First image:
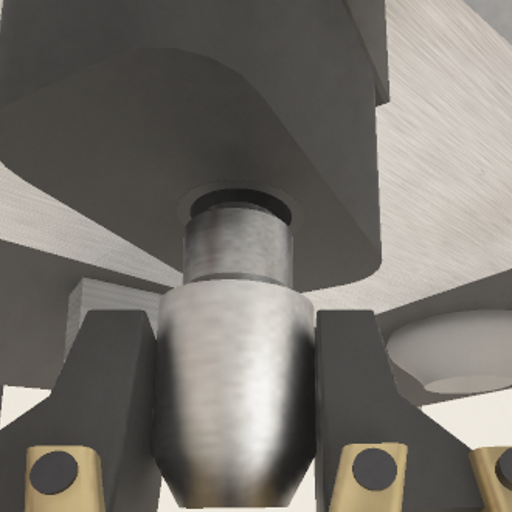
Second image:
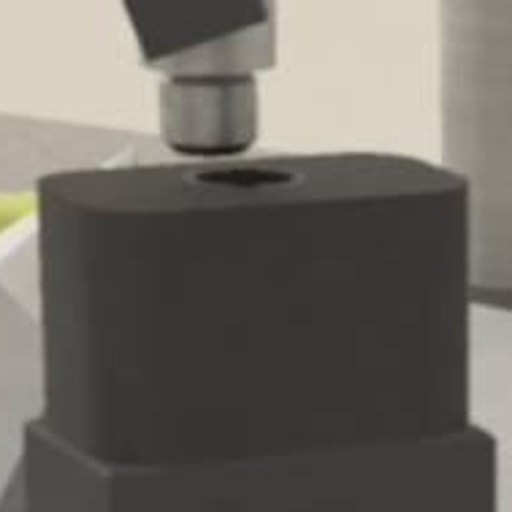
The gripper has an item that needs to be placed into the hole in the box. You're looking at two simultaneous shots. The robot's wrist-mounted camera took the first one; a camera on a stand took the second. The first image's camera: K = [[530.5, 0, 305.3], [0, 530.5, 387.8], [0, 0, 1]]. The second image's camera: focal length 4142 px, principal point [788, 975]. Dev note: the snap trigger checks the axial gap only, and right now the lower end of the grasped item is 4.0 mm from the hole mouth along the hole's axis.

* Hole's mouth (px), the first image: [241, 216]
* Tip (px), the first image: [239, 222]
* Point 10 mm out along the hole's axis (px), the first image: [240, 274]
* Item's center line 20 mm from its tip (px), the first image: [237, 350]
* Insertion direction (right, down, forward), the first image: [-0.01, -0.98, 0.20]
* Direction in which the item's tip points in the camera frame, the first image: [-0.01, -0.98, 0.21]
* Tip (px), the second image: [209, 151]
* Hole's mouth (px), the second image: [244, 177]
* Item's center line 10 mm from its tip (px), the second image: [208, 89]
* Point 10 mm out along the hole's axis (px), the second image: [243, 115]
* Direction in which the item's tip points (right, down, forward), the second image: [-0.02, 0.93, 0.36]
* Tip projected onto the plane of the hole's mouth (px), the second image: [210, 176]
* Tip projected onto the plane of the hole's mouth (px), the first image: [239, 197]
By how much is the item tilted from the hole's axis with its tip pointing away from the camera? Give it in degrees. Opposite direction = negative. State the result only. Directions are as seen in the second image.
0.0
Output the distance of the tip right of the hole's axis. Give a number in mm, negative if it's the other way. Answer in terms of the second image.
-6
